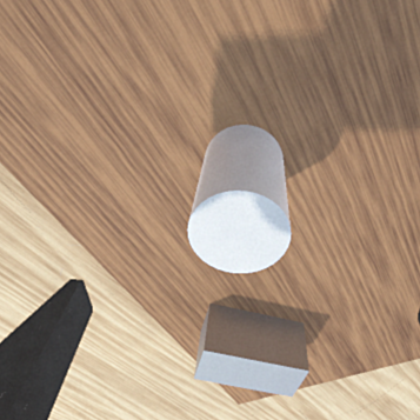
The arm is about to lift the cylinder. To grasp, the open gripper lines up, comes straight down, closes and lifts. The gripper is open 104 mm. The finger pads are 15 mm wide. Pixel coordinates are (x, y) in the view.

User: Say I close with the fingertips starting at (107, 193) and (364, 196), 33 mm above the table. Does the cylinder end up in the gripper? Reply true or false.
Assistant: true
